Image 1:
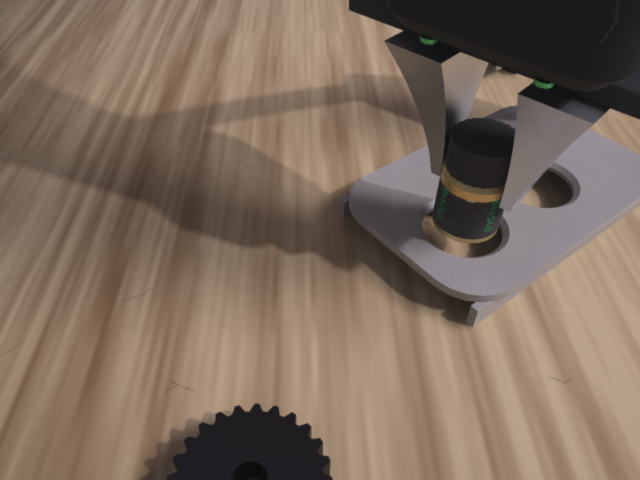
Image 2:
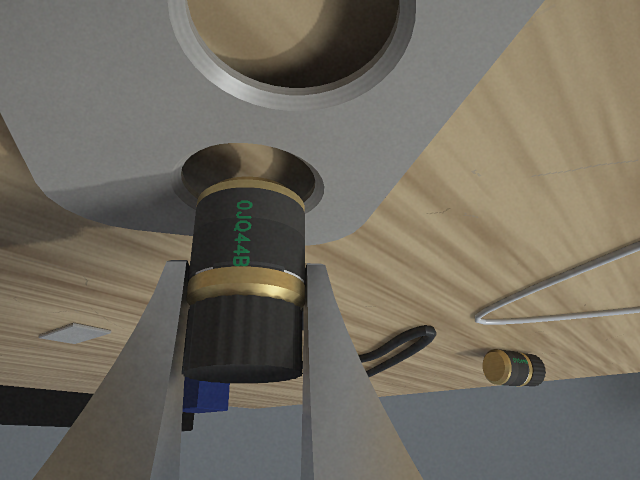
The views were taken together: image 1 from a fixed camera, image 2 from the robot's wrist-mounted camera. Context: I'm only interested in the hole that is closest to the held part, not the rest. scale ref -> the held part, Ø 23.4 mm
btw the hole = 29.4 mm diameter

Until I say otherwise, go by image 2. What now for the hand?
It's lined up and straight, so slide it straight in.
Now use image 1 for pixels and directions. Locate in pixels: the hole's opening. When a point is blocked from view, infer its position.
(462, 225)
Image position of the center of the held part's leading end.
(463, 224)
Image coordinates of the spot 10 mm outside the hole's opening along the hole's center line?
(468, 204)
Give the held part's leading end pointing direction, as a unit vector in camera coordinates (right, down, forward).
[-0.01, 0.71, 0.70]
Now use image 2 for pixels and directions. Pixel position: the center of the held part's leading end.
(252, 200)
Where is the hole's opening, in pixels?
(249, 189)
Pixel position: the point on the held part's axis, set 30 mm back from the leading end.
(245, 334)
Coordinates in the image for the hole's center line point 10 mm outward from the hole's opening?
(246, 230)
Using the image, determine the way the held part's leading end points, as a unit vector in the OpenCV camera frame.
[-0.02, -0.90, 0.43]
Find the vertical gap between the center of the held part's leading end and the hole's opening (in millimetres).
2.0 mm
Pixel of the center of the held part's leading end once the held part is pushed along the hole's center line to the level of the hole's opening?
(252, 193)
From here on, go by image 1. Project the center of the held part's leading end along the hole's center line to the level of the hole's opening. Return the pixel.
(462, 228)
